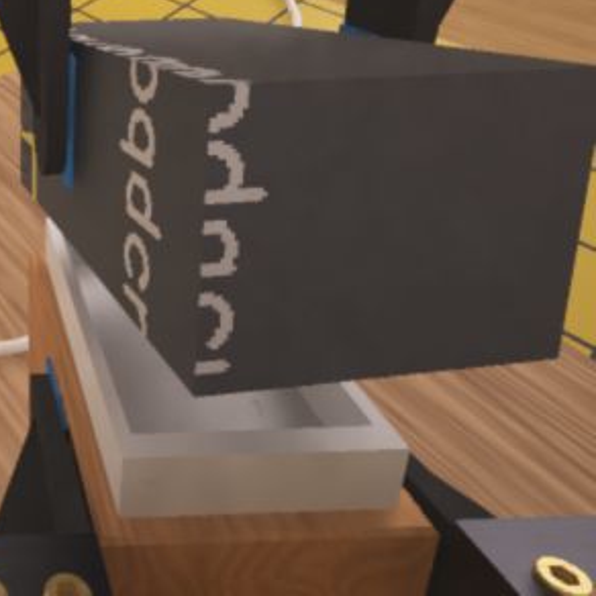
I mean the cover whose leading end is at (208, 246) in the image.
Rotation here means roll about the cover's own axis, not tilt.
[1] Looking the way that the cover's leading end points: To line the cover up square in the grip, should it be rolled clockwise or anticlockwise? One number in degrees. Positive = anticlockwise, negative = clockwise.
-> -8

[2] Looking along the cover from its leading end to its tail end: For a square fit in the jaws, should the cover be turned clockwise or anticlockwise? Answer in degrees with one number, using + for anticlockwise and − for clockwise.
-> 8

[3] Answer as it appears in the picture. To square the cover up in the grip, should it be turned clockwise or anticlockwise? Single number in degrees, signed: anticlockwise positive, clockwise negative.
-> -8

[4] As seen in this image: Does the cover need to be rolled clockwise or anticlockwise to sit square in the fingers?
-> Clockwise
